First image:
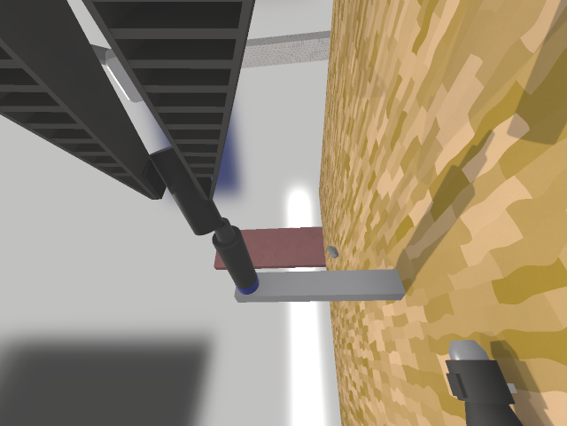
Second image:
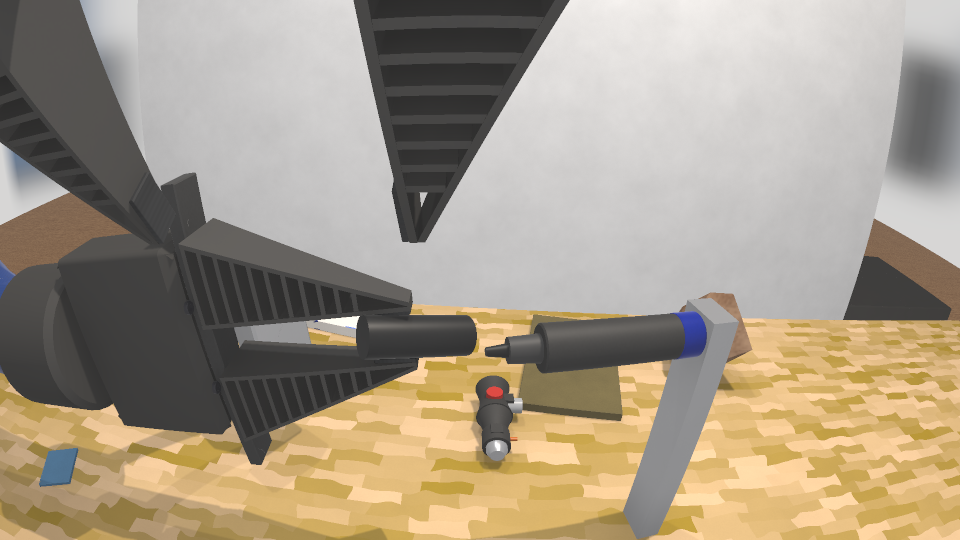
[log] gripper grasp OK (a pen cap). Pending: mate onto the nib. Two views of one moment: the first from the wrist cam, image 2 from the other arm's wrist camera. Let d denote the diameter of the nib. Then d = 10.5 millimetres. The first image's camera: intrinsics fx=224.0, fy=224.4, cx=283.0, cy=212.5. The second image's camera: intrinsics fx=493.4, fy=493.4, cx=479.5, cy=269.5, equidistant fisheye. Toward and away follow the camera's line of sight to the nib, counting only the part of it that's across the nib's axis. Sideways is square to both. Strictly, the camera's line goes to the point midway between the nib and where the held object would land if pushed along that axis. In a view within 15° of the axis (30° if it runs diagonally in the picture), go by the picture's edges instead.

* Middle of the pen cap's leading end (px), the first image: (208, 226)
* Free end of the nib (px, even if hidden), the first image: (216, 214)
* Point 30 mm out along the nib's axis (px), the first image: (195, 168)
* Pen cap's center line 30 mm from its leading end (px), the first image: (177, 169)
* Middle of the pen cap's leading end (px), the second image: (466, 335)
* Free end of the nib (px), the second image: (485, 352)
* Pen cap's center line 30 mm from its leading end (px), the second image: (388, 336)
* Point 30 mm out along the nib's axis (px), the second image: (396, 356)
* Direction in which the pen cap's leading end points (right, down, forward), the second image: [0.85, 0.04, 0.52]
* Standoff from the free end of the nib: 4.5 mm
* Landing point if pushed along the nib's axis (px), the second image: (479, 334)
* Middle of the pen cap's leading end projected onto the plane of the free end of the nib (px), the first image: (211, 232)

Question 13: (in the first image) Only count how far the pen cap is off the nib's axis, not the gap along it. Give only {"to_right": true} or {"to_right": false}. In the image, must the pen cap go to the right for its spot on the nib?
{"to_right": true}

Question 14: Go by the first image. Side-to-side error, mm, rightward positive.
-5.9 mm

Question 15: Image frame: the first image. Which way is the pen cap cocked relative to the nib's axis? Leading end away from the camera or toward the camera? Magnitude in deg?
Toward, 21.3°

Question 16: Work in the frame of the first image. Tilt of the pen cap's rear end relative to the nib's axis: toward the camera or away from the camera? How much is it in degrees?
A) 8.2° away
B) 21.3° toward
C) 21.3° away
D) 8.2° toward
C

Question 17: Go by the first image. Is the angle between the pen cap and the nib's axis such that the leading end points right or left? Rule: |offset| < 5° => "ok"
ok

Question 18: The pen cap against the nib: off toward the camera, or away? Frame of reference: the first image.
toward the camera

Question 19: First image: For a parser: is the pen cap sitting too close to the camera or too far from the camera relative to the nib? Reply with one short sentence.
It is too close to the camera.
